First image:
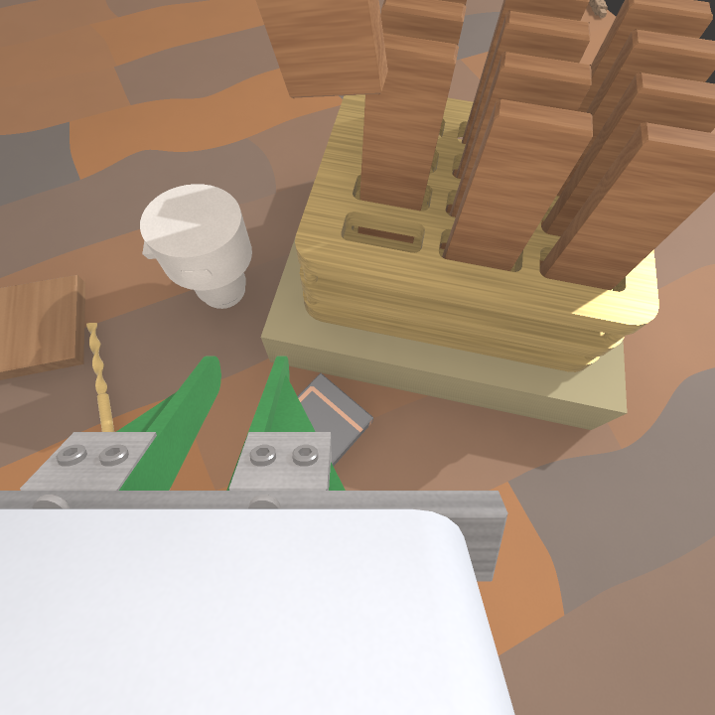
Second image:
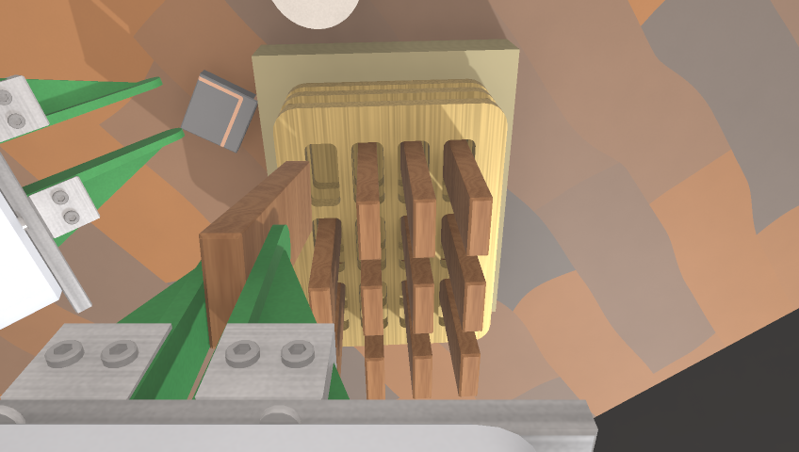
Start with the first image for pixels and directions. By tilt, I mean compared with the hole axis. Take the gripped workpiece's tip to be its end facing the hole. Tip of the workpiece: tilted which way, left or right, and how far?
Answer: 13° to the right
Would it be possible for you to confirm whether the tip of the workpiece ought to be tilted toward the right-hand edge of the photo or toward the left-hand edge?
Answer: It ought to be tilted toward the left-hand edge.
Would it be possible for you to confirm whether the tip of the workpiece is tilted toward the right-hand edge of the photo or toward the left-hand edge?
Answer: It is tilted toward the right-hand edge.
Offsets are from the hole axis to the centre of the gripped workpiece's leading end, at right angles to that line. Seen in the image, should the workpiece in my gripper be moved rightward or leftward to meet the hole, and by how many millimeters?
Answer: Rightward, 15.2 mm
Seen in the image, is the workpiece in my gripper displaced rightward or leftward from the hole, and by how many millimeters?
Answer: Leftward, 15.2 mm
